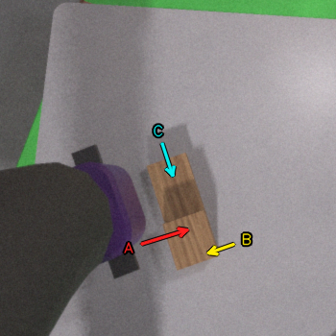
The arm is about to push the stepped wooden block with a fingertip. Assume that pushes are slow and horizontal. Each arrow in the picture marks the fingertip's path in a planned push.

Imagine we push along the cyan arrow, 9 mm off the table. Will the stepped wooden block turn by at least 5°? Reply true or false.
false
